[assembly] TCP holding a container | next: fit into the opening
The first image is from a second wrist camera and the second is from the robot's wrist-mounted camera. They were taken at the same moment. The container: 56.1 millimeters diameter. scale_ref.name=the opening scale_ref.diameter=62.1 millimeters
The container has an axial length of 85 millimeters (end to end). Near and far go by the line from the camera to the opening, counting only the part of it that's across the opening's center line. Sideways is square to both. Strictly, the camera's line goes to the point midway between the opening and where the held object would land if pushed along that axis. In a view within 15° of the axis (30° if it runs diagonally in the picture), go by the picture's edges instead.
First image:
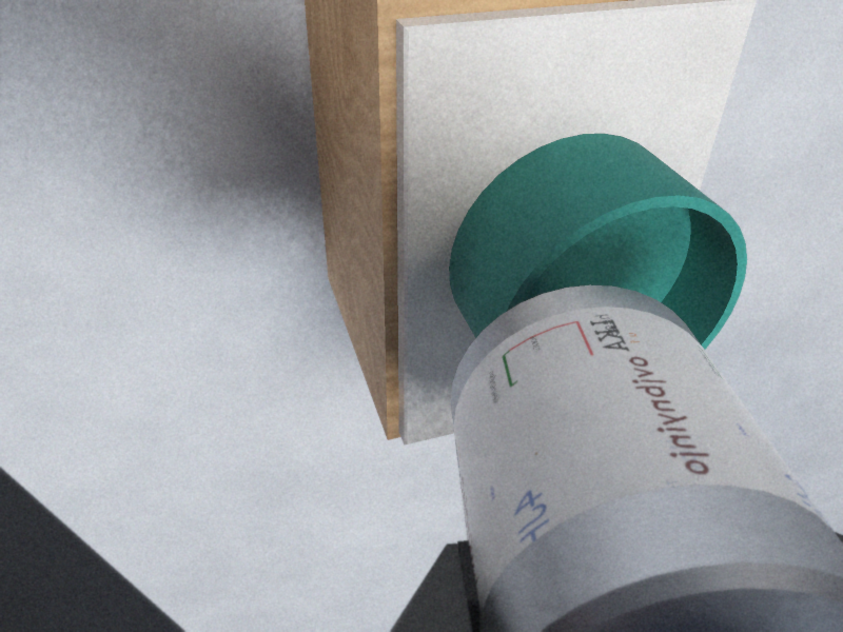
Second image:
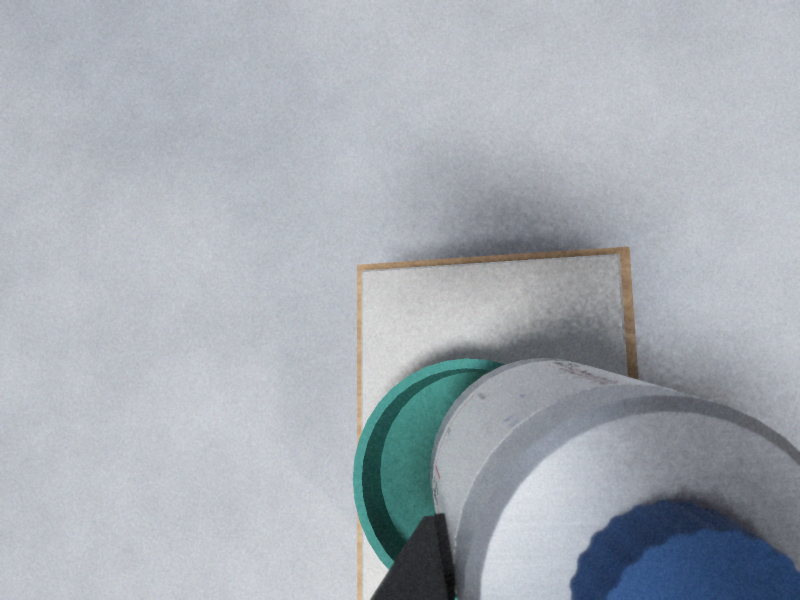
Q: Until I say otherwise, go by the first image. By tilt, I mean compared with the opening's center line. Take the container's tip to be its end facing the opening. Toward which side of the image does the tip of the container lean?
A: Right
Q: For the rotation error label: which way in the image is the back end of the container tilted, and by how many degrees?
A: Left, 7°
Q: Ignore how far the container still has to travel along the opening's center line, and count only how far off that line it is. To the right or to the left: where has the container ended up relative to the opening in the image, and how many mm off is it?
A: To the left, 19.3 mm
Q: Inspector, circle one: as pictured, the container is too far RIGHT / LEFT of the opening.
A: Left
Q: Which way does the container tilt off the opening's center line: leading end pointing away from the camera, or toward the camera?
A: away
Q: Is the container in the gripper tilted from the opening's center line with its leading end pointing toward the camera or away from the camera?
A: away
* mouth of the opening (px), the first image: [624, 319]
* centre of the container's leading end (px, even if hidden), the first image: [573, 390]
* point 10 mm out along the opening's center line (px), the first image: [646, 345]
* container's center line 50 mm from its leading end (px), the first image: [644, 574]
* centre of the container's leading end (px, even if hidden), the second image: [542, 470]
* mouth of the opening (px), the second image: [469, 481]
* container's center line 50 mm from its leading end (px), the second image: [611, 542]
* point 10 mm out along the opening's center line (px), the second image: [463, 485]
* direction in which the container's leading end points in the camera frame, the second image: [-0.02, 0.01, 1.00]
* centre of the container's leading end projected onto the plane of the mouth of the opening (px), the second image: [544, 465]
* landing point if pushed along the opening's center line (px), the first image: [545, 349]
